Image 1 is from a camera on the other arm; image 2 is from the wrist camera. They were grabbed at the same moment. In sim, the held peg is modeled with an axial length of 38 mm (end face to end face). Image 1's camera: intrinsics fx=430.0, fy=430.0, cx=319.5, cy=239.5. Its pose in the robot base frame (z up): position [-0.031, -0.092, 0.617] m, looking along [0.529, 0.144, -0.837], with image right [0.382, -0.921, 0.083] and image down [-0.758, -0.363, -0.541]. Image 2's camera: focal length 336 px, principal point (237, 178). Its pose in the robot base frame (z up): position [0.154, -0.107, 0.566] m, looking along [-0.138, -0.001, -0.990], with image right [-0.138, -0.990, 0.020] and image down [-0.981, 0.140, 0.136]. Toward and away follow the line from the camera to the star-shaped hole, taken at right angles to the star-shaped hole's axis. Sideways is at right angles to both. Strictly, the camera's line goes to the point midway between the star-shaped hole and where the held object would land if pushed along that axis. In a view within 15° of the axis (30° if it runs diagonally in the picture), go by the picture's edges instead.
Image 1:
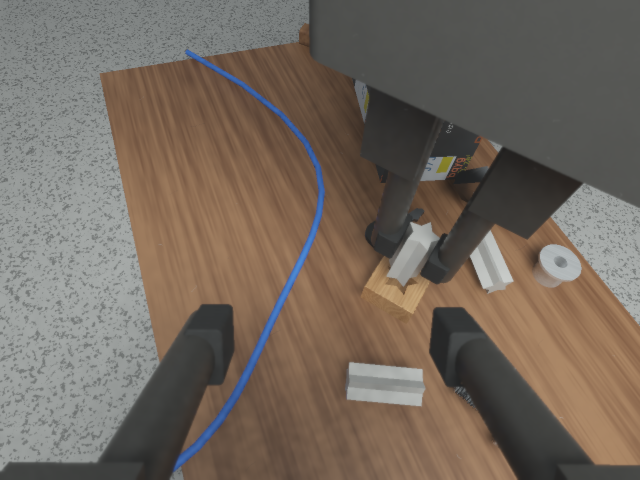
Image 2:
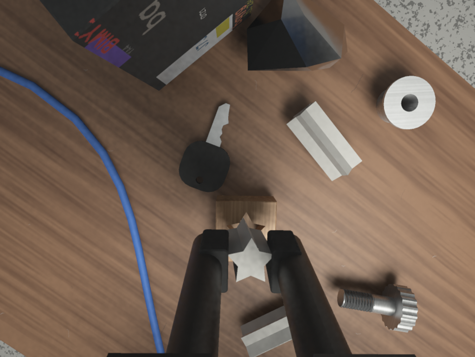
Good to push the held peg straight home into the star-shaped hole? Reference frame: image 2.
No. Swing the held peg's tail end 3° left and 2° farther from the camera, pivoting on its tip. Move the held peg 1.8 mm right. Then guide it straight in.
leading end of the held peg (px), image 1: (400, 272)
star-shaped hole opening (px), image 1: (400, 278)
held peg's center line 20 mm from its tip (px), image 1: (411, 253)
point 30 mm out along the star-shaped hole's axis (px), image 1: (414, 252)
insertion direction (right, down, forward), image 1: [-0.08, 0.54, 0.84]
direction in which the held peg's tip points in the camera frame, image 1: [-0.15, 0.55, 0.82]
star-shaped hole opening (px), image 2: (245, 231)
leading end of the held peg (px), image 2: (242, 236)
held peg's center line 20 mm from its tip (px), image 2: (246, 248)
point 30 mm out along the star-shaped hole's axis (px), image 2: (248, 252)
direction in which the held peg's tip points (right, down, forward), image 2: [-0.07, -0.09, 0.99]
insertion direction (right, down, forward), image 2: [-0.02, -0.14, 0.99]
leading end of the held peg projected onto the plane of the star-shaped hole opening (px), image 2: (242, 232)
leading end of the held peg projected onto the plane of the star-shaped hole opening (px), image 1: (397, 277)
